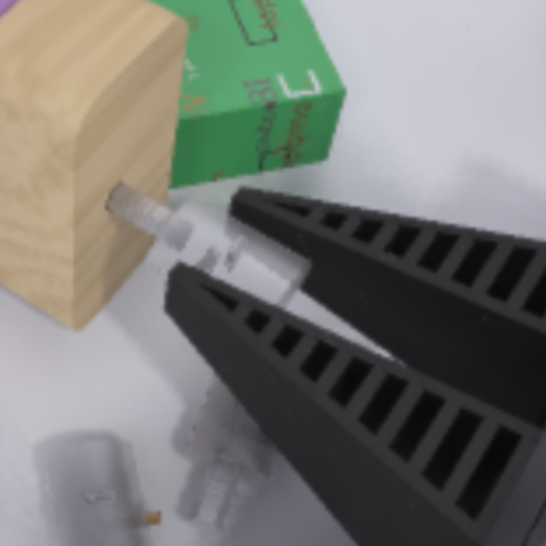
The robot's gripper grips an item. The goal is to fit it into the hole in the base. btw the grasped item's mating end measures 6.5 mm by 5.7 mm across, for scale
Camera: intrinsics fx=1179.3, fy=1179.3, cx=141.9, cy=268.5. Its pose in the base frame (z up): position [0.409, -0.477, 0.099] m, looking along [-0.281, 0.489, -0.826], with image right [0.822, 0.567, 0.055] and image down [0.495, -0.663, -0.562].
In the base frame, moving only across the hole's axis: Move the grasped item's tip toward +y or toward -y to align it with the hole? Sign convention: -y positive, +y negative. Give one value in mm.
0.0
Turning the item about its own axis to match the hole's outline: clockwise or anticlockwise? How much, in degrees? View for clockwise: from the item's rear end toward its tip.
Can't tell exactly from this view: somewhere between 13° clockwise and 34° anticlockwise. A closer look or another angle would help.
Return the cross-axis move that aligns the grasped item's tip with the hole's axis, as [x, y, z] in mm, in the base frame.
[0.0, 0.0, 0.0]
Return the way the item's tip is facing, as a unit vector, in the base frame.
[-1.00, 0.00, 0.00]
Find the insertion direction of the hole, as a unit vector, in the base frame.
[-1.00, 0.00, 0.00]
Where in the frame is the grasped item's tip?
(116, 196)
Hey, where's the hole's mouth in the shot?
(115, 195)
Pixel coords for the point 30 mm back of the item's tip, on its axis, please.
(250, 275)
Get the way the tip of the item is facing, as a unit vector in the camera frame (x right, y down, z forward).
[-0.82, -0.49, 0.28]
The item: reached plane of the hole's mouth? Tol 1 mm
Yes
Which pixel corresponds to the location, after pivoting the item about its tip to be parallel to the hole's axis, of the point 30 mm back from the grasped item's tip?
(250, 275)
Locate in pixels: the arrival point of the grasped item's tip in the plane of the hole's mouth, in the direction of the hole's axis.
(115, 195)
